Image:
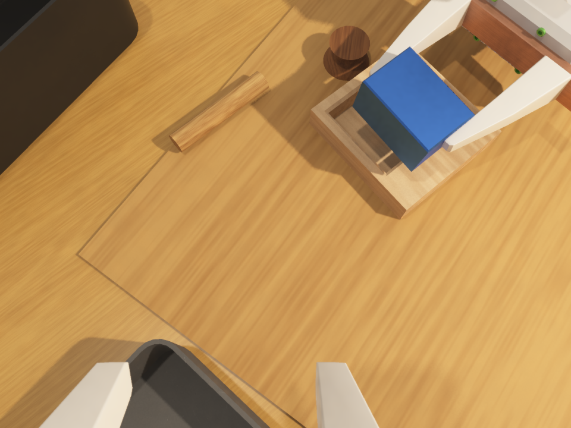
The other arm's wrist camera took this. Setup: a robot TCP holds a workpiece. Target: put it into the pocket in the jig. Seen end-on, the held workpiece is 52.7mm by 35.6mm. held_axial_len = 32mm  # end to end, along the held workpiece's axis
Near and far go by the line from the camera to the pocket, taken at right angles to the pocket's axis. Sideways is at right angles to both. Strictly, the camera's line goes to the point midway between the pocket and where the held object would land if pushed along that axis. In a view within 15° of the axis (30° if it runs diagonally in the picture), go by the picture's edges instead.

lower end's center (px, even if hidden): [402, 122]
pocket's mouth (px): [378, 124]
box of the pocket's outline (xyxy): [328, 79, 430, 171]
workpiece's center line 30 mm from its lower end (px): [418, 98]
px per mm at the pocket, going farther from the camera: 1.4
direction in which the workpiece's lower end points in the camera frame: [-0.06, 0.25, 0.97]
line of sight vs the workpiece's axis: 30 deg
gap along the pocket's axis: 17.8 mm
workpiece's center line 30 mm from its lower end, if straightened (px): [415, 95]
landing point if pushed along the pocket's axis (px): [396, 136]
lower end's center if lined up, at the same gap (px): [384, 109]
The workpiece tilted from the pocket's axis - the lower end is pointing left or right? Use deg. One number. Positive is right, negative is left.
-4
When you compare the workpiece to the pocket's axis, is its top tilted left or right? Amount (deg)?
right, 4 deg
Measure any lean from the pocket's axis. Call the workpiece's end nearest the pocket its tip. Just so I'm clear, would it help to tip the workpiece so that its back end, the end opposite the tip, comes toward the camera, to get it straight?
No
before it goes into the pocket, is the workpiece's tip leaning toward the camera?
no
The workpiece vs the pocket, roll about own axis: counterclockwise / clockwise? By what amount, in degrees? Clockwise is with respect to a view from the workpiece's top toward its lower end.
0 deg
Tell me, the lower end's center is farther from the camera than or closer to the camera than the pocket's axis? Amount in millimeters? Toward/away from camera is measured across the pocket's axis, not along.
closer, 3.8 mm
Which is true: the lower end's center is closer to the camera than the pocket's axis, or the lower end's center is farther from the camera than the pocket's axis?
closer
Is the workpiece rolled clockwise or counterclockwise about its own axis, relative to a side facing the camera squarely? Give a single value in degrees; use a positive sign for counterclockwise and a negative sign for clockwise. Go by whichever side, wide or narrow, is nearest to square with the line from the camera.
-17
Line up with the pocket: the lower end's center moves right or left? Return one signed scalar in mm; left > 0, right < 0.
13.2
